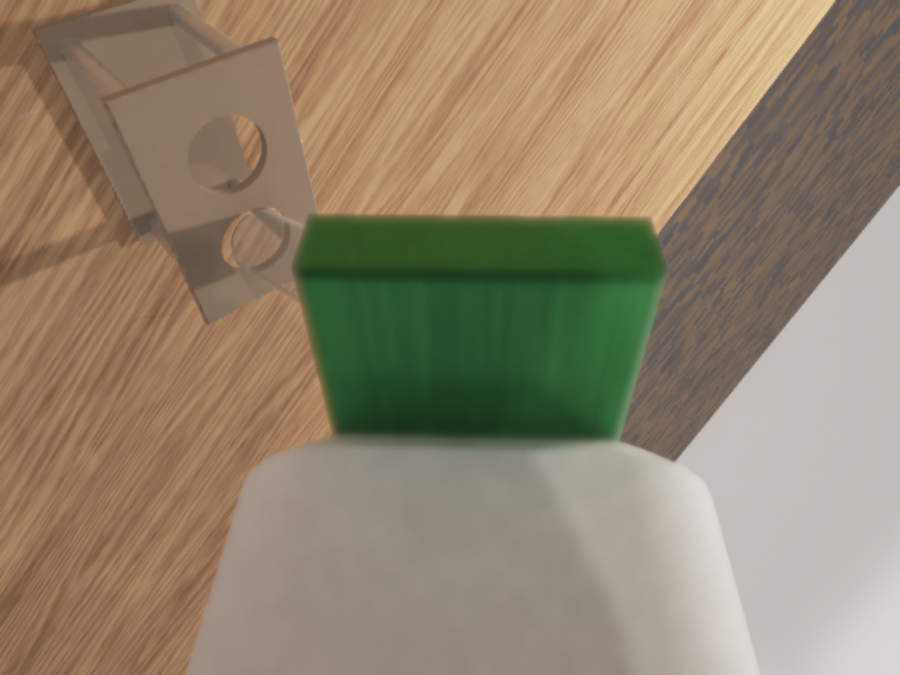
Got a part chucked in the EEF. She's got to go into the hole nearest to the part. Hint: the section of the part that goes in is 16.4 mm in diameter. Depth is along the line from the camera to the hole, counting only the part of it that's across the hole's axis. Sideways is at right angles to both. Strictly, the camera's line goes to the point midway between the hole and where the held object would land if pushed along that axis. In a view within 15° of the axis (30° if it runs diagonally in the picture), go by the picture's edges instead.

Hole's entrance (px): [257, 241]
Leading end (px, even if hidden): [260, 241]
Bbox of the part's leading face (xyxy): [232, 212, 287, 270]
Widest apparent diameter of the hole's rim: 75 px
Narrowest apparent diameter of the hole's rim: 59 px
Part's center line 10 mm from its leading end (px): [280, 252]
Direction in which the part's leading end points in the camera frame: [-0.67, -0.35, 0.66]
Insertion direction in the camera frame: [-0.64, -0.56, 0.52]
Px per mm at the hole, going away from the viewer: 3.2
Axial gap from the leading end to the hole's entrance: 2.0 mm
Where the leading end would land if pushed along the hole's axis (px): [256, 238]

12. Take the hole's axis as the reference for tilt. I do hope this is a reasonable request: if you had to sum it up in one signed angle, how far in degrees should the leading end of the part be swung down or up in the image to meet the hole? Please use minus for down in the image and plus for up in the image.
+9°

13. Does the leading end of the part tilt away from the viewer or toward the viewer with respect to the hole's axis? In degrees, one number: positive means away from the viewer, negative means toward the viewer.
12

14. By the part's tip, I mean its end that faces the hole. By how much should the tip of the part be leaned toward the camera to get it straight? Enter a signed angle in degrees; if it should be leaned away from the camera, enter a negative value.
12°

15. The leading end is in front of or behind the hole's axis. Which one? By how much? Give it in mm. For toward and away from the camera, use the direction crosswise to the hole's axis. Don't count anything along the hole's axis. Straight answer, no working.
In front, 0.8 mm

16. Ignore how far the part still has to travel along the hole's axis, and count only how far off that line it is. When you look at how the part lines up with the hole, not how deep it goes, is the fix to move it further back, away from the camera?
Yes
